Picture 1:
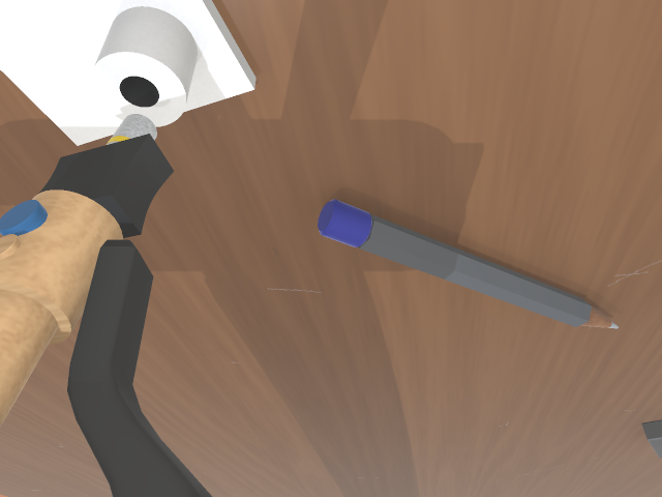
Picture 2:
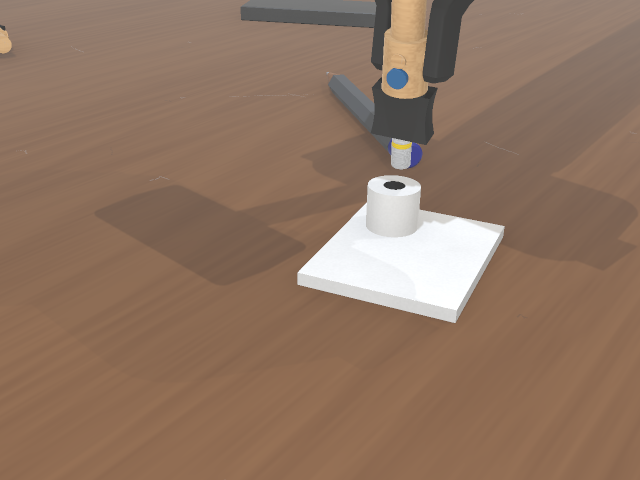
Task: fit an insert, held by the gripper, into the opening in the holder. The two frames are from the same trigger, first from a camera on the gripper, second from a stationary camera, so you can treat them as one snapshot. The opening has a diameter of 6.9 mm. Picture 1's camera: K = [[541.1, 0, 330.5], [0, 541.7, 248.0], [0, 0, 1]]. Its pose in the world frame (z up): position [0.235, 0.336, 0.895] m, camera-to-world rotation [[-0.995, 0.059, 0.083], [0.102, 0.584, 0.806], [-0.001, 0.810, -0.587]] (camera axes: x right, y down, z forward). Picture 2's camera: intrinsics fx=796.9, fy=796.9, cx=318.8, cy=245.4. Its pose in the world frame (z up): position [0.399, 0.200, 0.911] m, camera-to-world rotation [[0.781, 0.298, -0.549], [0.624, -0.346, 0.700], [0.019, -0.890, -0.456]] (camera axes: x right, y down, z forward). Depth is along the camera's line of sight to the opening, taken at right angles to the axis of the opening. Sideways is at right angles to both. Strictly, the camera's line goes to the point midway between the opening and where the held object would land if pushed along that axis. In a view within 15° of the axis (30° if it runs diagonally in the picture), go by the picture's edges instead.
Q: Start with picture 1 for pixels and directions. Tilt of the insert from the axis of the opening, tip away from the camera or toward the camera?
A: away
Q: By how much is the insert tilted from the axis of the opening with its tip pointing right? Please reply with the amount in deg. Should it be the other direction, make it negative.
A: 9.8
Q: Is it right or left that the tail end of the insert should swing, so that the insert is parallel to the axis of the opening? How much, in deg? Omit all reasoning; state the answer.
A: right, 9.8°
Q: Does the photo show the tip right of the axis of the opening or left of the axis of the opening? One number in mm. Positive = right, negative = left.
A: 2.0
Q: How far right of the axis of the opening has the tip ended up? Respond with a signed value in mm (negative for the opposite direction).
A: 2.0
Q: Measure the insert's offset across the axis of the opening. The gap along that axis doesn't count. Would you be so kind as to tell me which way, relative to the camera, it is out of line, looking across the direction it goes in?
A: Away from the camera
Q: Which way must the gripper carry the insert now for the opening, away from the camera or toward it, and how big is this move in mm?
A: Toward the camera, 2.5 mm.
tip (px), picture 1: [140, 128]
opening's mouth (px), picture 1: [139, 92]
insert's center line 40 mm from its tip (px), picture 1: [28, 299]
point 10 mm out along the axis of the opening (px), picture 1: [127, 129]
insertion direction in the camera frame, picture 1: [0.00, -0.81, 0.59]
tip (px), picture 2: [400, 164]
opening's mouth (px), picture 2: [394, 185]
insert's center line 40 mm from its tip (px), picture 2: [407, 43]
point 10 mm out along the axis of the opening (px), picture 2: [396, 155]
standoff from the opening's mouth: 6.0 mm
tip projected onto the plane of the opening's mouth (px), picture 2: [399, 182]
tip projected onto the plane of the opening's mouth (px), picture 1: [147, 106]
